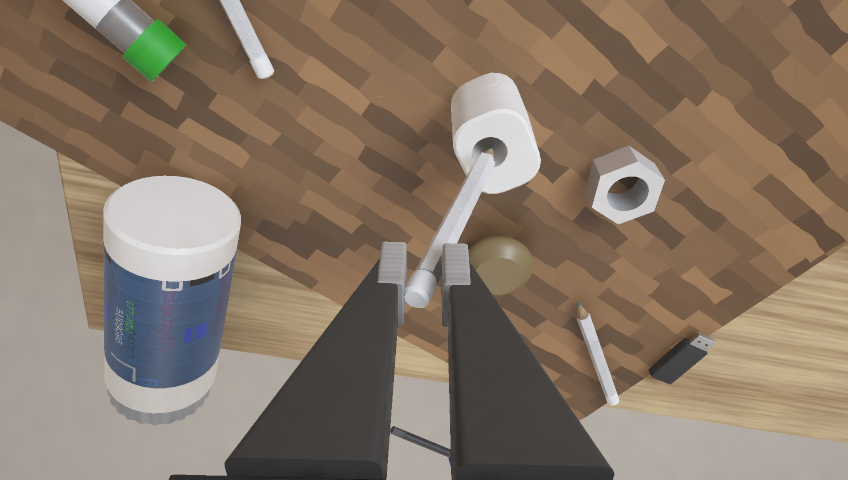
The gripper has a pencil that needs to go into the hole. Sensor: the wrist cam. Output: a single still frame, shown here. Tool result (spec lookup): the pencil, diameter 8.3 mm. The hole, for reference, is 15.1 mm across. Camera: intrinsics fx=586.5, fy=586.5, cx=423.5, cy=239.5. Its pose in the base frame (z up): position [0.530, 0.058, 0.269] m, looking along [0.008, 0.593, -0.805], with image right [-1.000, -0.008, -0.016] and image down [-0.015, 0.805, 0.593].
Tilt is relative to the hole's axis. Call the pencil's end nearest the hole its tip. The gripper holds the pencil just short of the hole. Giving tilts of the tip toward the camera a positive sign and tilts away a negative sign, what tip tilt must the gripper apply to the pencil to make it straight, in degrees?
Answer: +3.8°
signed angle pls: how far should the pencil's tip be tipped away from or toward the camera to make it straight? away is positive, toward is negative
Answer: -3.8°
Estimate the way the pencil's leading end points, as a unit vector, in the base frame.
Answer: [-0.30, 0.00, -0.95]
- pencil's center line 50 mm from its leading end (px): x=460, y=209
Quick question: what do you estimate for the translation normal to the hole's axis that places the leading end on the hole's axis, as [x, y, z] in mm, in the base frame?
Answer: [0.6, 3.6, 0.0]
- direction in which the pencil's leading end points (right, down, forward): [0.32, -0.56, 0.76]
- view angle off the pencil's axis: 29.2°
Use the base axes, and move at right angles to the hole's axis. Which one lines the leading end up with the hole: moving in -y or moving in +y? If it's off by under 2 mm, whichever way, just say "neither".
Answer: +y
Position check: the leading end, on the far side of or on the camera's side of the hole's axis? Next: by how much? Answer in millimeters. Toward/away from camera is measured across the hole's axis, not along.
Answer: camera's side, 3 mm
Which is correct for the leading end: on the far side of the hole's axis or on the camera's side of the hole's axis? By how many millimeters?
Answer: camera's side, 3 mm
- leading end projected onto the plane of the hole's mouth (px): x=491, y=146
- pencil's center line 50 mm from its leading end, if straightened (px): x=502, y=213
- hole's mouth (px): x=489, y=153
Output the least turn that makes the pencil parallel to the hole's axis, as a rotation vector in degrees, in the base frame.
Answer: [0, -17, 0]
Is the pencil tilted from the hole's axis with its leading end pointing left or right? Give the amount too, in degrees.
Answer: right, 17.1°
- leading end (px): x=492, y=148
